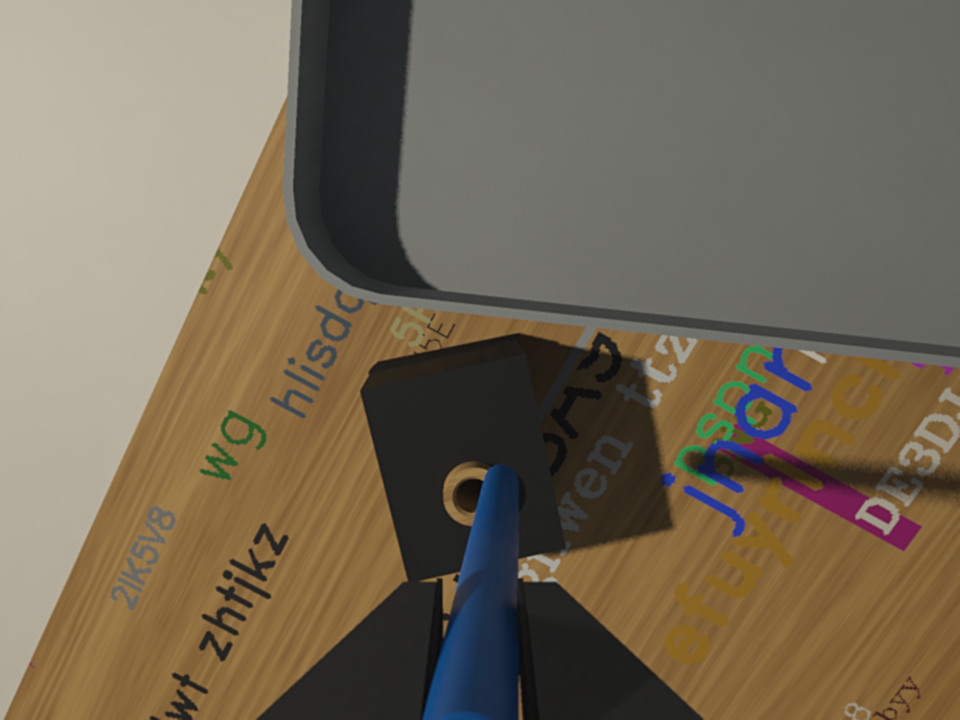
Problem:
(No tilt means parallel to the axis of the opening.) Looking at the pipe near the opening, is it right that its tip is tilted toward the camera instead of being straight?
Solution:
No
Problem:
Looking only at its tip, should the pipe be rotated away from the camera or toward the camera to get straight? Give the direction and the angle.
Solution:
Toward the camera, 9°
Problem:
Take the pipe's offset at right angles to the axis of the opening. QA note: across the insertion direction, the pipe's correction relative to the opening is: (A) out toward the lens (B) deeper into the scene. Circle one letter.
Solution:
B
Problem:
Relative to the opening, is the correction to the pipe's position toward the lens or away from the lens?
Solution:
Away from the lens
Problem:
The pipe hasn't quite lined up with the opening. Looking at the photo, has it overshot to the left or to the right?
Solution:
It has overshot to the right.
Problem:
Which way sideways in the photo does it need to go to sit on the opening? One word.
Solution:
left
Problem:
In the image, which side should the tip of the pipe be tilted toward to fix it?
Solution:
Left
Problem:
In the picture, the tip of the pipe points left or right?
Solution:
right
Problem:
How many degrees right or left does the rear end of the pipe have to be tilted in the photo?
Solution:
4° right.
